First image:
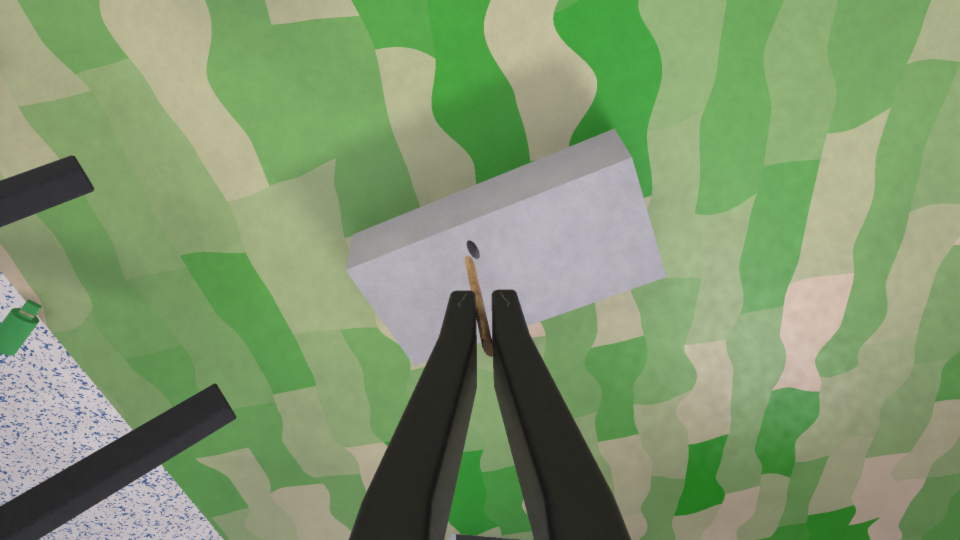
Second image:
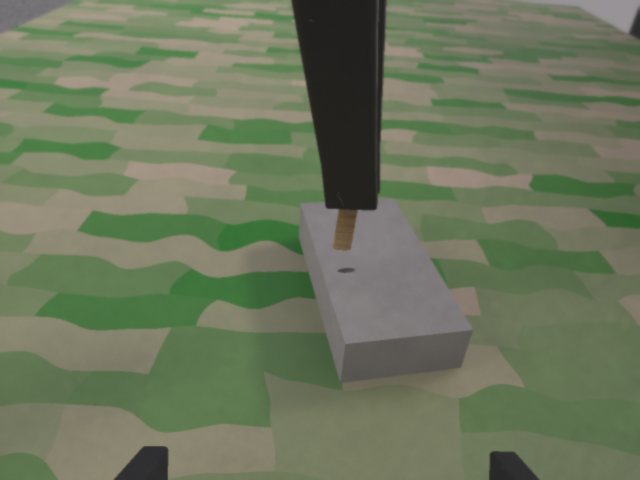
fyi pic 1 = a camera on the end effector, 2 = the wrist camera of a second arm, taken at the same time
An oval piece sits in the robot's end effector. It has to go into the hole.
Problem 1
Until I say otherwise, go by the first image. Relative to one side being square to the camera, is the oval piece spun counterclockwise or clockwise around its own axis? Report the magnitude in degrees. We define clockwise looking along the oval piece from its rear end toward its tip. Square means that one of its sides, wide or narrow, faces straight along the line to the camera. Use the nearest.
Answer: 6.1° counterclockwise
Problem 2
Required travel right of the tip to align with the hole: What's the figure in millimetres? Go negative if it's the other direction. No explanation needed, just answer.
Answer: 1.3
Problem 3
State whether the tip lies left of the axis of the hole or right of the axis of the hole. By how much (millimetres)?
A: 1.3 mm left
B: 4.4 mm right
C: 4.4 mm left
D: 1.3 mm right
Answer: A
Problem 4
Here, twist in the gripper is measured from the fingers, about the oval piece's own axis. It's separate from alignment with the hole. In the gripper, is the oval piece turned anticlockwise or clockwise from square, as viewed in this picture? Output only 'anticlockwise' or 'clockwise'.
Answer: anticlockwise
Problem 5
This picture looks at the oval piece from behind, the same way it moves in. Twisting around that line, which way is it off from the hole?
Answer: Clockwise.
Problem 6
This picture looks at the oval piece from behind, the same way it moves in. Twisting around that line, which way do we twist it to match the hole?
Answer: Counterclockwise.
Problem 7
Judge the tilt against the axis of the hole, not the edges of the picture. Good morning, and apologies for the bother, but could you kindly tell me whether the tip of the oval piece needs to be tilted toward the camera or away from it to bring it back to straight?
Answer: Away
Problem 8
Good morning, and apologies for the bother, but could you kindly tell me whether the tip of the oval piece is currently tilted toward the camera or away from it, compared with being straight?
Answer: Toward
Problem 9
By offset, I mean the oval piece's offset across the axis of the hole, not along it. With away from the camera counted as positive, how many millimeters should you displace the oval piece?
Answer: 2.8 mm
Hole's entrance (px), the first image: (473, 249)
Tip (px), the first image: (470, 264)
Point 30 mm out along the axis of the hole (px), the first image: (478, 312)
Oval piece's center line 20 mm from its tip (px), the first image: (480, 310)
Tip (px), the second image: (341, 248)
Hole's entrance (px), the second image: (346, 270)
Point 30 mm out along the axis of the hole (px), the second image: (353, 207)
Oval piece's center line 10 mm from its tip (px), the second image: (345, 226)
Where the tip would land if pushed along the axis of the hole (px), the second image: (339, 271)
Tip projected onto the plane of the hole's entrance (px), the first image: (468, 242)
